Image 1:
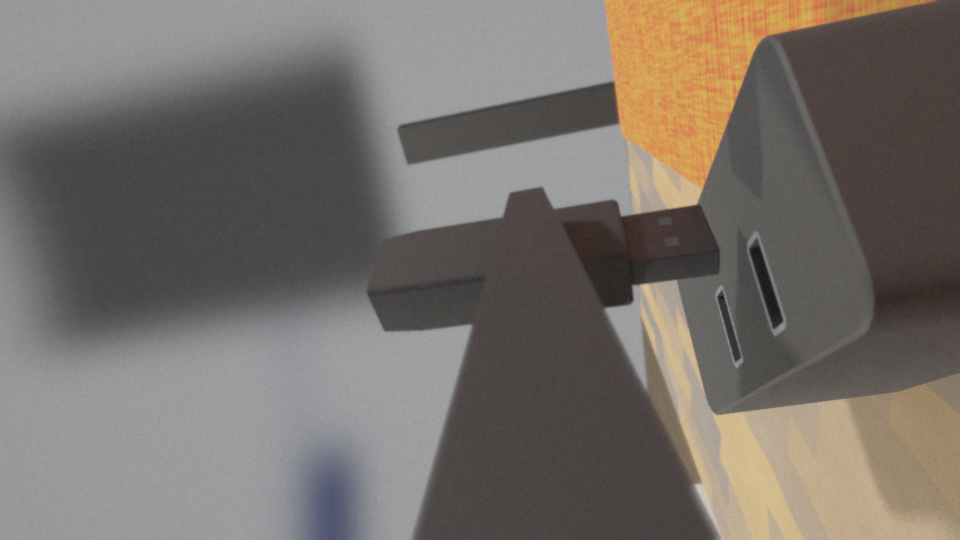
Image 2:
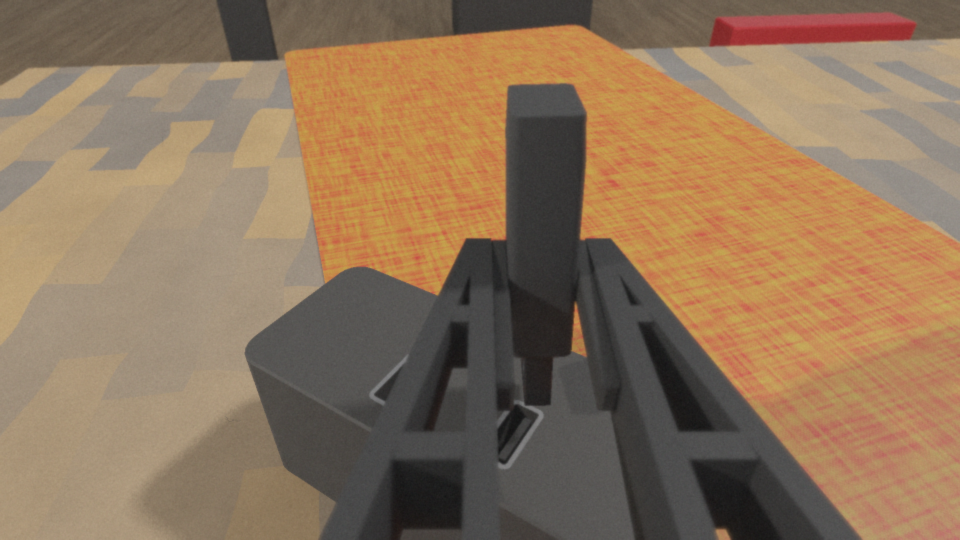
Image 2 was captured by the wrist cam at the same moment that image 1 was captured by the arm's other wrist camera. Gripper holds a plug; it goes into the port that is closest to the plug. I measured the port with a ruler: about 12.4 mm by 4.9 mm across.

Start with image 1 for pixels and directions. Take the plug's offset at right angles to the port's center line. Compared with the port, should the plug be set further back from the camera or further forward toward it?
Further forward
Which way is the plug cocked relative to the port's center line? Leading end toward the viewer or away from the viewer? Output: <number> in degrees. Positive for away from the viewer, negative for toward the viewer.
-4.2
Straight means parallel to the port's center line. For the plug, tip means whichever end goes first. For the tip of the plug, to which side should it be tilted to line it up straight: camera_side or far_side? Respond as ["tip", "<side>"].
["tip", "far_side"]
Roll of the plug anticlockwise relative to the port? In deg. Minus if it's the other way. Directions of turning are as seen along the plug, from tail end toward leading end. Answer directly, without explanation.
31.8
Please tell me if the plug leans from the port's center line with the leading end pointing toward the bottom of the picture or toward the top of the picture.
Down
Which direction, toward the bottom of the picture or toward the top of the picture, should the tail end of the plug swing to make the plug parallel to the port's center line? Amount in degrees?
Down, 1.6 degrees
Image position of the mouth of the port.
[765, 283]
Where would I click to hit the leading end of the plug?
[709, 237]
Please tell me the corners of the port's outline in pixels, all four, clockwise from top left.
[757, 235], [784, 321], [773, 330], [748, 249]
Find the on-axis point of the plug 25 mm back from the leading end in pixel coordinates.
[539, 262]
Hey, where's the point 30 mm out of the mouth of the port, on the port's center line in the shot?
[551, 316]
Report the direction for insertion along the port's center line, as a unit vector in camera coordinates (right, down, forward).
[0.98, -0.17, -0.12]
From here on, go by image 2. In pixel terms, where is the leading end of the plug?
[534, 381]
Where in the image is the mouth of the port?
[510, 432]
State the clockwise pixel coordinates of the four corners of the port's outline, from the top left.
[515, 403], [539, 414], [505, 466], [479, 452]
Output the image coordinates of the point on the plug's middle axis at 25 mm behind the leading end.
[538, 262]
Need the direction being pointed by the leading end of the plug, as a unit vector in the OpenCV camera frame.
[0.02, 0.84, 0.54]
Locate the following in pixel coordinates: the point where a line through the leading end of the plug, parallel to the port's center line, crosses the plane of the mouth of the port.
[533, 402]
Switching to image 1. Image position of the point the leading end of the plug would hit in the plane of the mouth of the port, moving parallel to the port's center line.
[749, 231]
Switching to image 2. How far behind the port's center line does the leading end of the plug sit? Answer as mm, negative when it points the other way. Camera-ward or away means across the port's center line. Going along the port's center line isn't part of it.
7.1
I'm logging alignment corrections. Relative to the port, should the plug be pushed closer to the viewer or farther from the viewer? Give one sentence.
It should be pushed closer to the viewer.
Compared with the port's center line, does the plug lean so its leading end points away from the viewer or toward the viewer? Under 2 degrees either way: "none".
Toward
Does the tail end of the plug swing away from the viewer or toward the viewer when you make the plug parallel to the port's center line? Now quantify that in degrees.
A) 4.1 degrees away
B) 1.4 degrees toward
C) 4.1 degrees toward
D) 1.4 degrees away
C
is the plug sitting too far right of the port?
yes
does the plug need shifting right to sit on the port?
no
